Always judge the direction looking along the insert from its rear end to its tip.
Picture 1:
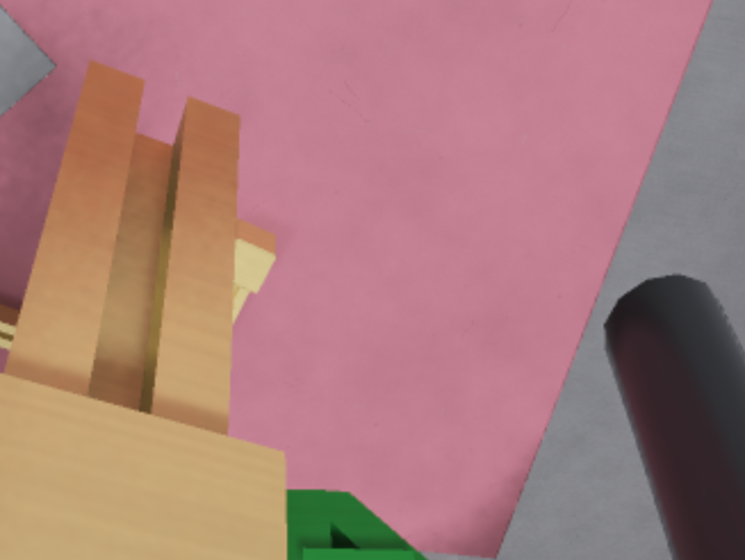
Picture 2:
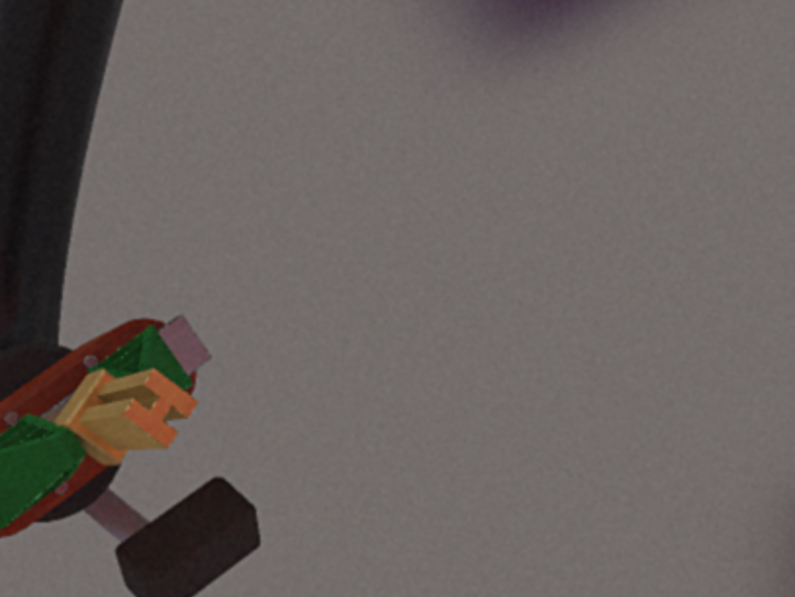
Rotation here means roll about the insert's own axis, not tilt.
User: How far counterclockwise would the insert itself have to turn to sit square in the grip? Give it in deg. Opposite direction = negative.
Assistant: +18.7
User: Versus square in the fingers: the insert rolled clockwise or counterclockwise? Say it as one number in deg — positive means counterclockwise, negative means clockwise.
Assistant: -18.7
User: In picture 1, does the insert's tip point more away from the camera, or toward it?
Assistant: away
